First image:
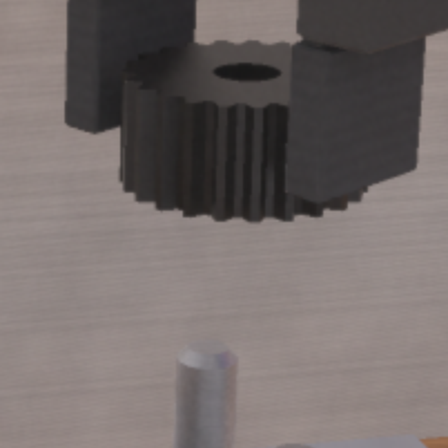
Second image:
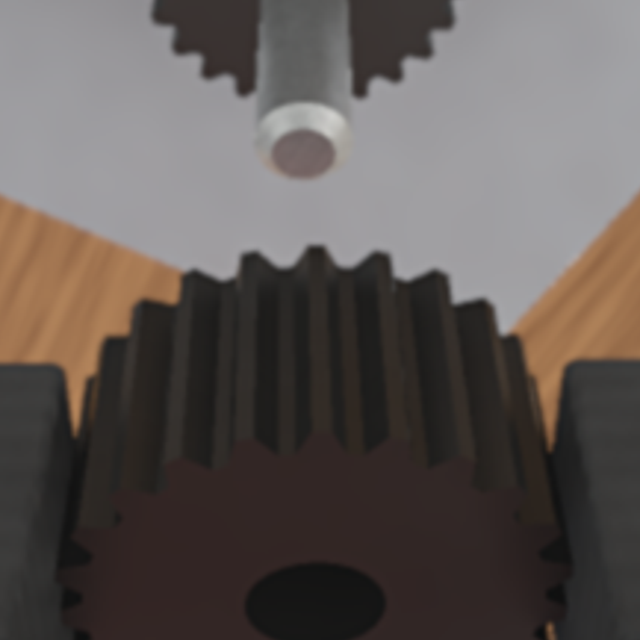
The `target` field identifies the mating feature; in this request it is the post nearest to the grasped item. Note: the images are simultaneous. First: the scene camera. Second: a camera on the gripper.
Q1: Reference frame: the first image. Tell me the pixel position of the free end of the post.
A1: [208, 346]

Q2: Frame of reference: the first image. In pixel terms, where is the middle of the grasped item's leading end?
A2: [243, 183]

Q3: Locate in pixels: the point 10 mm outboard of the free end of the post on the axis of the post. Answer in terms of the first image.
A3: [210, 294]

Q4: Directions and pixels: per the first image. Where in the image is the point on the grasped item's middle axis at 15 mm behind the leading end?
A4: [246, 101]

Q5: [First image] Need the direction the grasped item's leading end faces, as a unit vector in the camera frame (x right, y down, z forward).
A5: [0.01, 0.94, 0.34]

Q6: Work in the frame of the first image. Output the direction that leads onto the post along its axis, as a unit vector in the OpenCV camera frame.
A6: [0.00, 0.94, 0.35]

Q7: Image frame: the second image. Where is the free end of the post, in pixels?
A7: [303, 154]

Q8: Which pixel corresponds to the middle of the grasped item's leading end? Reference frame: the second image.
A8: [310, 412]

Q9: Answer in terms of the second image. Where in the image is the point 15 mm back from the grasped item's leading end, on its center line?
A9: [314, 550]

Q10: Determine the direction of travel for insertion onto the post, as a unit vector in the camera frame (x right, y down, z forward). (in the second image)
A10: [-0.01, -0.54, 0.84]

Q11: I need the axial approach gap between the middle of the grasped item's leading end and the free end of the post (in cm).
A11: 2.86

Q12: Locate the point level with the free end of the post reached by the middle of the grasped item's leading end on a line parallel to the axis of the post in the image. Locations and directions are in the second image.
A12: [310, 212]

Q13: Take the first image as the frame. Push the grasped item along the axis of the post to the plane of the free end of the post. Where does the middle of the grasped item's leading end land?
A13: [236, 333]

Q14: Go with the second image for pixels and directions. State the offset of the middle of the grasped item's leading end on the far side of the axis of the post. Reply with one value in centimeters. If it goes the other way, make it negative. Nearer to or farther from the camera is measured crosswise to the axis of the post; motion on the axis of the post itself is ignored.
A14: 0.86

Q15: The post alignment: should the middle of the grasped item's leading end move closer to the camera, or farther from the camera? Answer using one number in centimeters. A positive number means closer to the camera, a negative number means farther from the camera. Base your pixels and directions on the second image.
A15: 0.86

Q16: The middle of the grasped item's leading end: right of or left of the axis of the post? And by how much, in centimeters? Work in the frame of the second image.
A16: 0.08 cm right

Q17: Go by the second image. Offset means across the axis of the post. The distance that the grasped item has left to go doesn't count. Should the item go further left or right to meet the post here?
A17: left

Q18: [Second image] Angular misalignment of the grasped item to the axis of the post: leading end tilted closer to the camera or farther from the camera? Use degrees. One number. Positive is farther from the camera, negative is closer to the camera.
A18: 0

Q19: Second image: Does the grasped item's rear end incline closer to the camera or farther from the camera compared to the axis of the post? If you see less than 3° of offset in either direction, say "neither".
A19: neither
